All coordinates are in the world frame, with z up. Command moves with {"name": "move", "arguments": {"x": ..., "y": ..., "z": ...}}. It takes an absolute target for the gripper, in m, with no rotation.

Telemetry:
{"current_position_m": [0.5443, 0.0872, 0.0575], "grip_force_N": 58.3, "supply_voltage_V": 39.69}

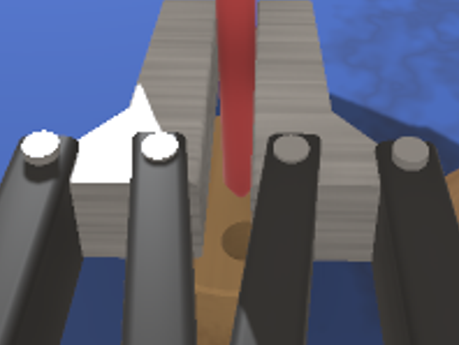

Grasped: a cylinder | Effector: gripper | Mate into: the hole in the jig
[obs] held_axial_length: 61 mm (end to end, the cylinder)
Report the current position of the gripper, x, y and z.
[0.5443, 0.0872, 0.0575]

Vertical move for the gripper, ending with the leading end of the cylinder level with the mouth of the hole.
{"name": "move", "arguments": {"x": 0.5443, "y": 0.0872, "z": 0.0560}}

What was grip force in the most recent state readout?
58.3 N
